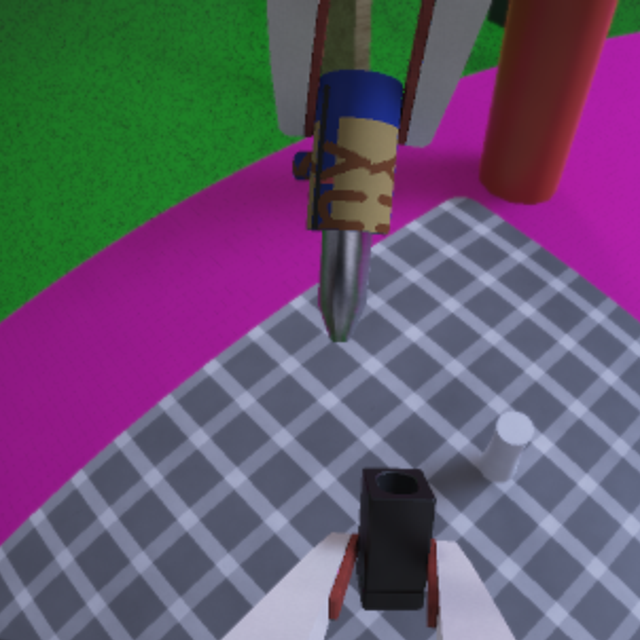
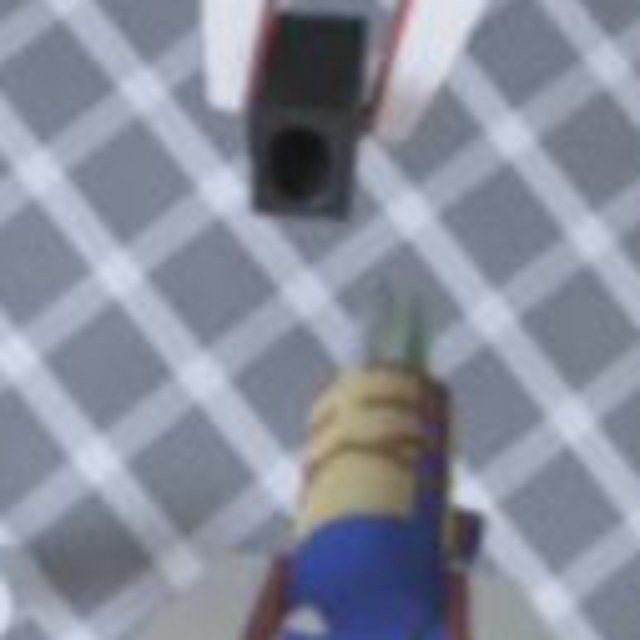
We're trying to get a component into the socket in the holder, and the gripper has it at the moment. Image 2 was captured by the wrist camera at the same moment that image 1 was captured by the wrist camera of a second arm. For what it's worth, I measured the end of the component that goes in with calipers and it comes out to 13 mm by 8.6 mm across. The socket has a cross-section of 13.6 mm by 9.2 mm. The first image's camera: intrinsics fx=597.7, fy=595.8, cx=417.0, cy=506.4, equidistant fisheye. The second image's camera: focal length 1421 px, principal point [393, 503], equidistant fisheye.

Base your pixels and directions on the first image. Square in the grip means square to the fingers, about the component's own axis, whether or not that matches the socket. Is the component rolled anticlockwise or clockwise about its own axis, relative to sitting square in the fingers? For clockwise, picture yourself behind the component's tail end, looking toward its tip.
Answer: Clockwise

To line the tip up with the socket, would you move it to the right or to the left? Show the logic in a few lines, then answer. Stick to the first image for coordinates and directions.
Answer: Tip at [340, 340], socket at [397, 482]
Gap along the axis ≈ 32.7 mm
Pushed straight in, it lands at [331, 489]
Its miss has a component of 65.5 px to the left
Scale that way ≈ 4.45 px/mm
Offset = 65.5 / 4.45 = 14.7 mm
Answer: Right

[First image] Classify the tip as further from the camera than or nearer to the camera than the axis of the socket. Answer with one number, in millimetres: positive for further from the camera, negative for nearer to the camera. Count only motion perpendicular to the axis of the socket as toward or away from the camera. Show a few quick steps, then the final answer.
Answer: The first image: tip at [340, 340], socket at [397, 482]
The second image: tip at [393, 292], socket at [299, 166]
Let g be the gap along the axis, d the offset away from the first image's camera, and s the offset to the right in the first image
s ≈ -14.7 mm
In the first image it looks 27.7 mm out along the axis: 0.93 g + 0.37 d + 0.02 s = 27.7
In the second image it looks 12.9 mm out along the axis: 0.58 g + 0.81 d + 0.04 s = 12.9
Solving: g = 32.8 mm, d = -6.9 mm
Answer: -6.9

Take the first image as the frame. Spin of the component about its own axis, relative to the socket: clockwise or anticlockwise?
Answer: Clockwise

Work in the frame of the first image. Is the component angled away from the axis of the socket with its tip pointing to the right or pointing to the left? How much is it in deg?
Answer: Right, 1 deg
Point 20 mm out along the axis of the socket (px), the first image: [405, 398]
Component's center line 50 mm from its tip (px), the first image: [359, 98]
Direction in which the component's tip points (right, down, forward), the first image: [-0.09, 0.91, 0.40]
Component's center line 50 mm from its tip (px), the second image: [365, 618]
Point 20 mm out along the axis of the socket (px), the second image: [282, 252]
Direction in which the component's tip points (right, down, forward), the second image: [0.06, -0.75, 0.66]
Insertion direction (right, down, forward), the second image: [0.06, -0.74, 0.66]
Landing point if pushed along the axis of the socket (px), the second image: [408, 144]

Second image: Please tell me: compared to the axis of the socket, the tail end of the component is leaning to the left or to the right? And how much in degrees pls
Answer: Right, 1 deg
